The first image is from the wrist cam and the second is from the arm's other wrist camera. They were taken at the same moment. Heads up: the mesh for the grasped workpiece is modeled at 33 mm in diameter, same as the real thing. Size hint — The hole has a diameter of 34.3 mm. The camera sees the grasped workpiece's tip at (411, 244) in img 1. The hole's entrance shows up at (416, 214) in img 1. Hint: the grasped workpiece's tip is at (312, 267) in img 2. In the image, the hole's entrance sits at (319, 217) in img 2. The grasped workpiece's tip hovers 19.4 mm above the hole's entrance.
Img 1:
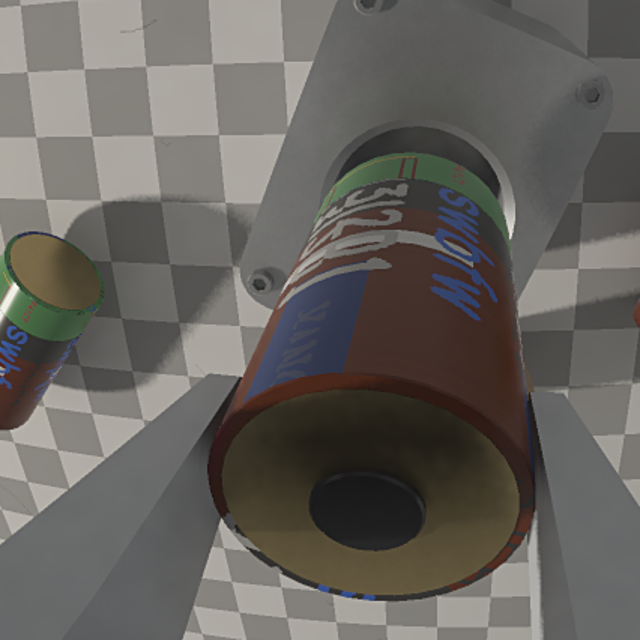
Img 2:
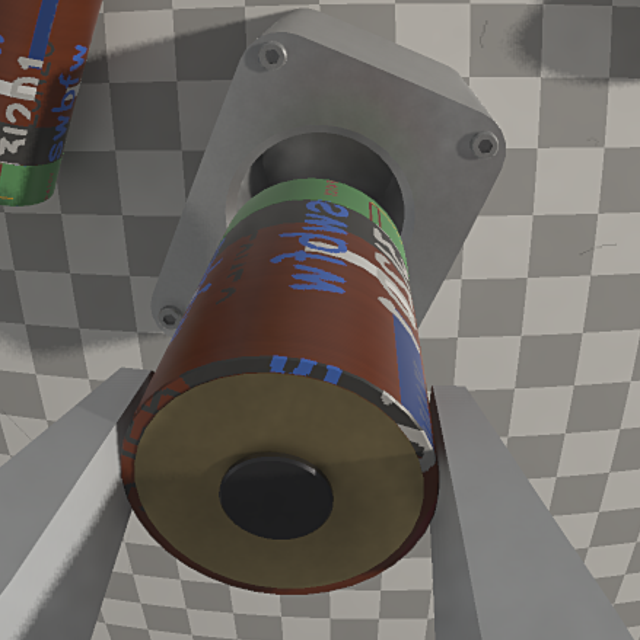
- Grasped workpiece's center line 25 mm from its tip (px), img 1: (399, 321)
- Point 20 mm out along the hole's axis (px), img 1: (410, 256)
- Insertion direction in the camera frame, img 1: [0.09, -0.26, 0.96]
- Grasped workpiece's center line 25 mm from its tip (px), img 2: (302, 333)
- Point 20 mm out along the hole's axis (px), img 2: (312, 258)
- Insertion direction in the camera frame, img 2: [0.09, -0.26, 0.96]
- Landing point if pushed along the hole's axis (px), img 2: (318, 226)
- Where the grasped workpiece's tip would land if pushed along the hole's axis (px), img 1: (417, 204)
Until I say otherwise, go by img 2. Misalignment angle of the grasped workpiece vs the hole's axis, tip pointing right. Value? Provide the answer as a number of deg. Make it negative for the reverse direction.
0
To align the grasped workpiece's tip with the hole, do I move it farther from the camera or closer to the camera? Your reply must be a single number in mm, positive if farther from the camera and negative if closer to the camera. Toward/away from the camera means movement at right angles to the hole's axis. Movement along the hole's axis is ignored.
-2.0
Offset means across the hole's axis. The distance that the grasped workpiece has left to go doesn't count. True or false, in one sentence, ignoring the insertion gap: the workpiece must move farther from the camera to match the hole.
False, it must not move farther from the camera.
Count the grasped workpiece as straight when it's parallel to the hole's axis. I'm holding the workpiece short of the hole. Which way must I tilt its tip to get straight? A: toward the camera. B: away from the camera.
A
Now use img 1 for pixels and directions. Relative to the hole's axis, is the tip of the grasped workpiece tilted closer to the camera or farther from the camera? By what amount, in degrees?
2° closer
